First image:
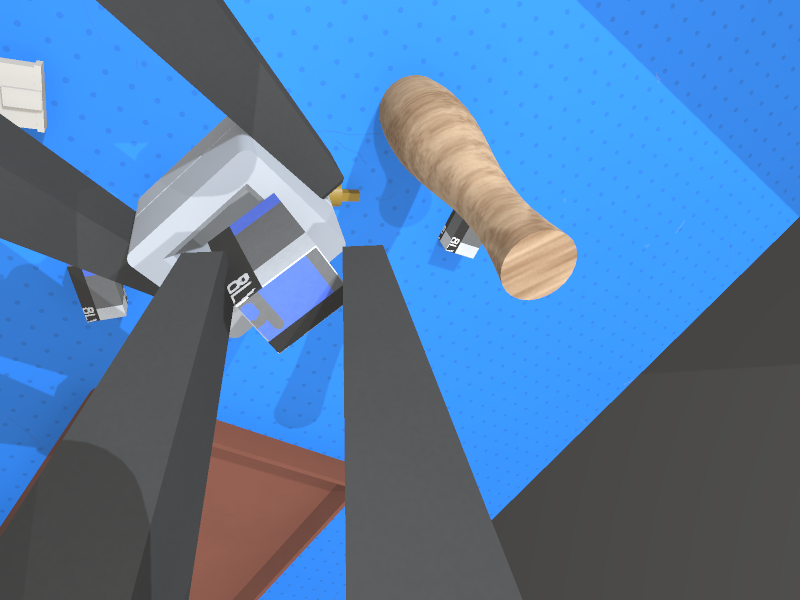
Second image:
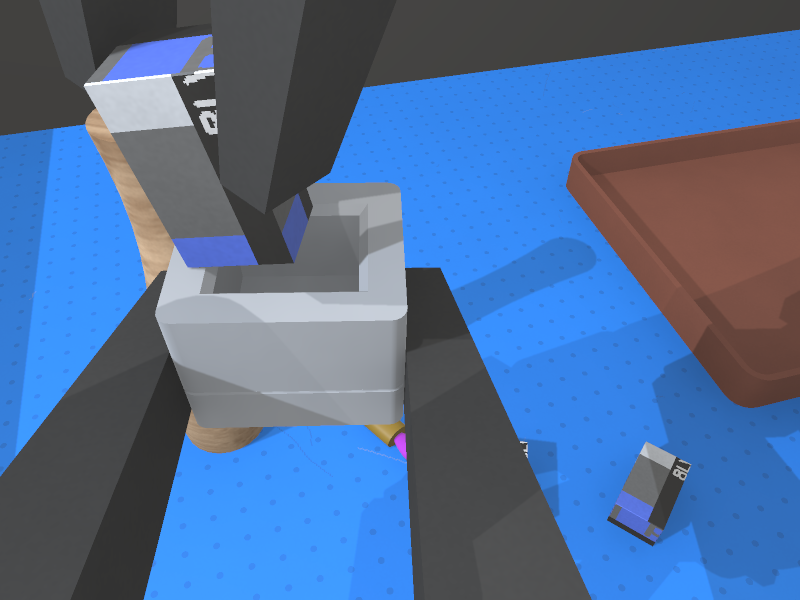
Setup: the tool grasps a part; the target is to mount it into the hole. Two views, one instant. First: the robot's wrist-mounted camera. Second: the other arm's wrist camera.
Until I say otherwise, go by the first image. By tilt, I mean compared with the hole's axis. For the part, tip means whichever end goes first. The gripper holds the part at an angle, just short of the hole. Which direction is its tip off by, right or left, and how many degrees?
Left, 9.3 degrees
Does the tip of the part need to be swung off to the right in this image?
Yes.
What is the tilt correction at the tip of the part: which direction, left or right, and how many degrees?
Right, 9.3°
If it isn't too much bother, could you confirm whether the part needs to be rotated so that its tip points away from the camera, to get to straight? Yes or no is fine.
No
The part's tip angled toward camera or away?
away
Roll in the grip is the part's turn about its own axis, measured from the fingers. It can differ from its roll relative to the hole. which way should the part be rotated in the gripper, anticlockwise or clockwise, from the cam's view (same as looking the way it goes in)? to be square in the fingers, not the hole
clockwise
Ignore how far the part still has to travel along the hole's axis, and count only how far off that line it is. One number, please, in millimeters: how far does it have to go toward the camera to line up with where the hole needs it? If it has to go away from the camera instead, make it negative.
-3 mm
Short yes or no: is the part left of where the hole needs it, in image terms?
No
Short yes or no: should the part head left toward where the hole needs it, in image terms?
Yes
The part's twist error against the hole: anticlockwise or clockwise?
The twist error is clockwise.
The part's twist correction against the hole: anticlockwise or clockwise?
The twist correction is anticlockwise.
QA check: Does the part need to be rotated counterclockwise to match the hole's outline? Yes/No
Yes
